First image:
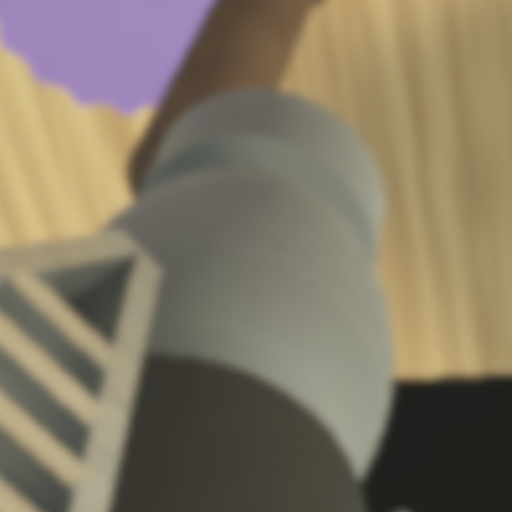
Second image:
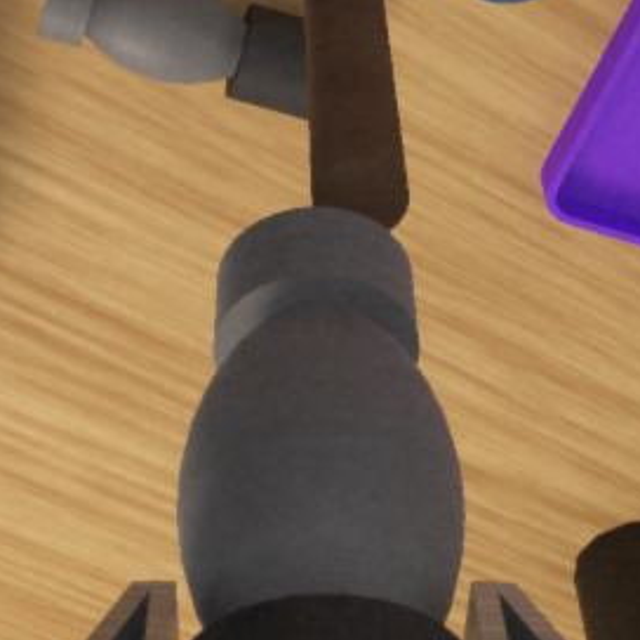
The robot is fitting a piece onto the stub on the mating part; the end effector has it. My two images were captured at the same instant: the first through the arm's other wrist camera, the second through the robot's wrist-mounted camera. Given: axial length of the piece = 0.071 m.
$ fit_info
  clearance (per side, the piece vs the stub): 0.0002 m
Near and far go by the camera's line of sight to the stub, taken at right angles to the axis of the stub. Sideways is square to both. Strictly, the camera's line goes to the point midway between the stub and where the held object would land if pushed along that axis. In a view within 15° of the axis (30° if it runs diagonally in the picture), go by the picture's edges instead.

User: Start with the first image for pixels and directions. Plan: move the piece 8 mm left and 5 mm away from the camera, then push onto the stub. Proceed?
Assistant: Not yet. Swing the piece's tail end 3 degrees away from the camera, pivoting on its leading end. Then make that move, and guide it straight on.
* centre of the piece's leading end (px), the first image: (269, 195)
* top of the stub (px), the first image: (181, 182)
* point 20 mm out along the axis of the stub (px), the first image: (130, 291)
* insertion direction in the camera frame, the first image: [0.01, -0.61, 0.79]
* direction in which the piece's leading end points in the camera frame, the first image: [-0.05, -0.58, 0.81]
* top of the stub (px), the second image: (360, 200)
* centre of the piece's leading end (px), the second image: (314, 282)
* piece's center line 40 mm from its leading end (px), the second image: (322, 596)
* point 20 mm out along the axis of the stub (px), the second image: (370, 322)
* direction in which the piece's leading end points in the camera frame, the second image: [0.01, -0.69, 0.72]
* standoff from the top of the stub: 4 mm
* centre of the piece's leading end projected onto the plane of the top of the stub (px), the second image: (313, 259)
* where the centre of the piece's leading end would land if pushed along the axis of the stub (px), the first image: (276, 175)
